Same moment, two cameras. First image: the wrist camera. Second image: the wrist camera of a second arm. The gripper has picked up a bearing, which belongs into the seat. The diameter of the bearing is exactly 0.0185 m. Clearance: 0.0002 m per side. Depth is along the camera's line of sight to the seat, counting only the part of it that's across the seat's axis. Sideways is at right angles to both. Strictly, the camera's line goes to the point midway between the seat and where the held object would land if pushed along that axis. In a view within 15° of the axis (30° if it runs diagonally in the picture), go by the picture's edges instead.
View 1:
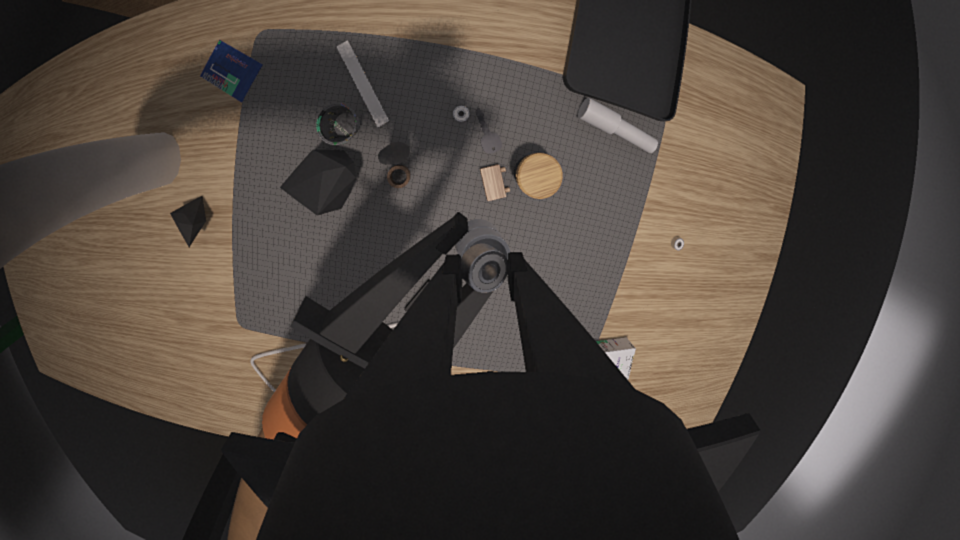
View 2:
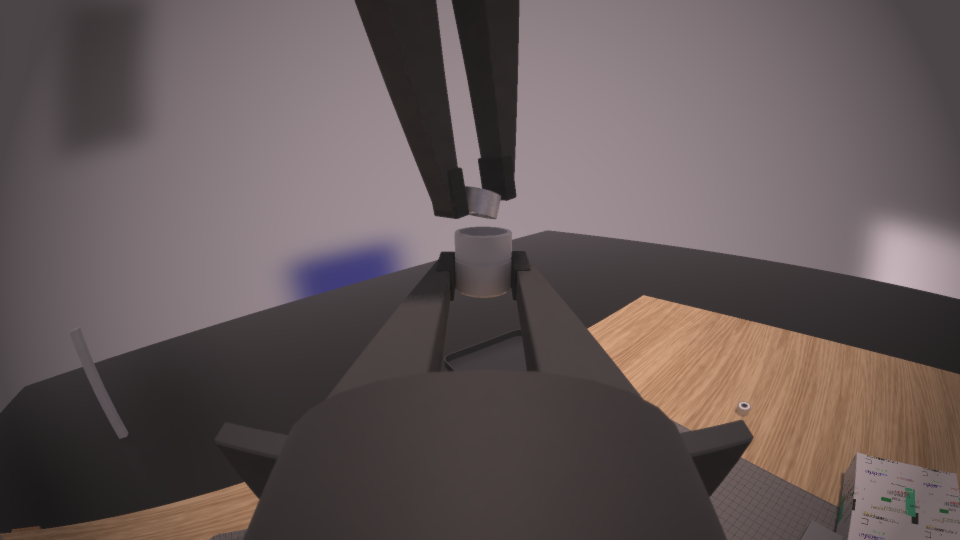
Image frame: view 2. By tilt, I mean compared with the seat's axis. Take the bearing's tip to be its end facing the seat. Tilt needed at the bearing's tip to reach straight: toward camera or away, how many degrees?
Away, 12°

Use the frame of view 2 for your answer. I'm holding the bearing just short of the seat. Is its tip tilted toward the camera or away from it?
Toward the camera.

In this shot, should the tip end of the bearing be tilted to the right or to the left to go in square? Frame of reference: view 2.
It should be tilted to the right.

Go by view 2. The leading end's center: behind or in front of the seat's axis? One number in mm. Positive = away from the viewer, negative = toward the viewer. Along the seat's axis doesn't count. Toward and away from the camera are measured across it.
-2.4
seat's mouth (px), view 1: (486, 258)
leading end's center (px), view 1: (479, 264)
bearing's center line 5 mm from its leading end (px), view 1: (484, 268)
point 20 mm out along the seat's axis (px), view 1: (496, 278)
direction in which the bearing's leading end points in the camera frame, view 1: [-0.47, -0.36, 0.80]
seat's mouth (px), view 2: (483, 231)
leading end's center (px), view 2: (472, 214)
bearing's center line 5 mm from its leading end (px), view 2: (475, 201)
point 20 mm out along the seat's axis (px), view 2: (483, 179)
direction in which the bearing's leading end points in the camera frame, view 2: [-0.20, 0.98, 0.07]
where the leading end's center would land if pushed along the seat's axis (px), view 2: (472, 232)
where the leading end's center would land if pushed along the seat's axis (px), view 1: (476, 257)
